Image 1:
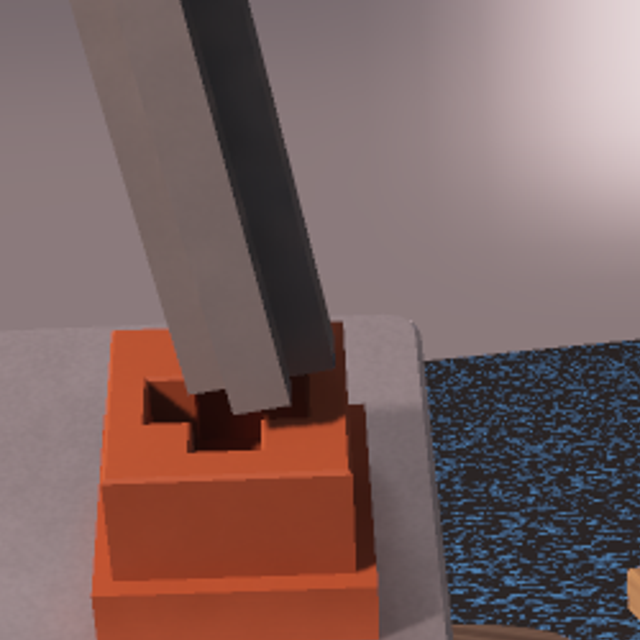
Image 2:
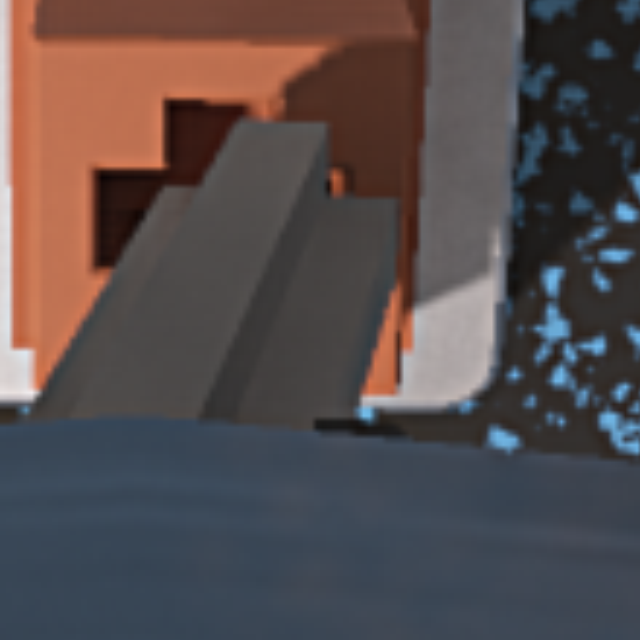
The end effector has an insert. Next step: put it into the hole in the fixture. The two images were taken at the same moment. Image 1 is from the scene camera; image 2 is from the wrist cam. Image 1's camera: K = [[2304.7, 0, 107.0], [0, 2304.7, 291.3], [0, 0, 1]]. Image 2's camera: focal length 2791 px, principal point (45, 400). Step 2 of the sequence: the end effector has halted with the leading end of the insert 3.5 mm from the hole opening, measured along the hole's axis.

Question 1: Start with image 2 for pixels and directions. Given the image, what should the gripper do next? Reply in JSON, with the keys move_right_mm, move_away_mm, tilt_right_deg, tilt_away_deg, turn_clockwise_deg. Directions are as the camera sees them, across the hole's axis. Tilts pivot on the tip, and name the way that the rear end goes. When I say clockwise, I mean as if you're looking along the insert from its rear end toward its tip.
{"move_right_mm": -3.7, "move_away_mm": -0.1, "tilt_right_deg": 9, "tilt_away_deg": 3, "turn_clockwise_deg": 0}

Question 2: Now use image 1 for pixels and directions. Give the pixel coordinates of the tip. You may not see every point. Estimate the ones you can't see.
(261, 364)

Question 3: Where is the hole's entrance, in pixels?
(226, 396)

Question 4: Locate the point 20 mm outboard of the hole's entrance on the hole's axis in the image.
(213, 230)

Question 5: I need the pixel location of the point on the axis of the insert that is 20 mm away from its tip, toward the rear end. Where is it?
(214, 195)

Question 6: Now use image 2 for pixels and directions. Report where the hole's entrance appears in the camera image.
(219, 221)

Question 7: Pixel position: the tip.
(280, 235)

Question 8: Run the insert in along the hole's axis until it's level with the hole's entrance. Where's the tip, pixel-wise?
(277, 216)

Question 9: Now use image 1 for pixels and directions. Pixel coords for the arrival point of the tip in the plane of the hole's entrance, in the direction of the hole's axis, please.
(263, 393)

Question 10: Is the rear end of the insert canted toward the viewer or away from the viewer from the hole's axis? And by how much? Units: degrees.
3° away
